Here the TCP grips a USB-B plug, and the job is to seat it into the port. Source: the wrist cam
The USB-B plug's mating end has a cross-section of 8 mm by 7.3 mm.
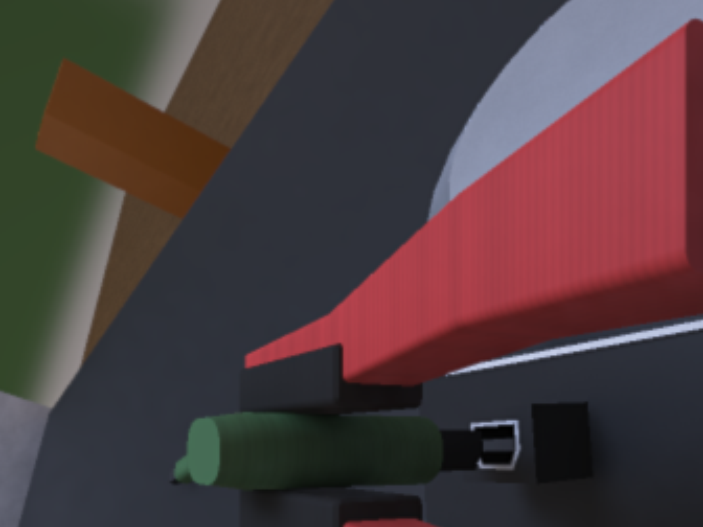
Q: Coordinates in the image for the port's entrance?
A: (495, 445)
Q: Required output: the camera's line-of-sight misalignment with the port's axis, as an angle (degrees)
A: 38
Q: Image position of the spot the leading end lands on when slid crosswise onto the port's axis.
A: (460, 448)
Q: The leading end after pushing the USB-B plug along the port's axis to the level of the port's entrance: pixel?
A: (498, 447)
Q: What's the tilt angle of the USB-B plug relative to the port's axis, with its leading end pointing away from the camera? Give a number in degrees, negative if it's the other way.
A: 0
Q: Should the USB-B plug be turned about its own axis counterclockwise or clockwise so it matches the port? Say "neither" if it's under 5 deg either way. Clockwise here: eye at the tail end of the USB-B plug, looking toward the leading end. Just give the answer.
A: neither
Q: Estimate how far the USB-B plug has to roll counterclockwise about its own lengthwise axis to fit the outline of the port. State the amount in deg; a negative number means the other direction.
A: 2
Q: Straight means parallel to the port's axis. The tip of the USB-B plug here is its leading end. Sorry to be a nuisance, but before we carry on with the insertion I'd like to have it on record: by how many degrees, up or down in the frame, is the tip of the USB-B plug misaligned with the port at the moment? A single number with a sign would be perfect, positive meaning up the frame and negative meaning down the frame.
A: -3°
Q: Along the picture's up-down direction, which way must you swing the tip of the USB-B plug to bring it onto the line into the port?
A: Upward
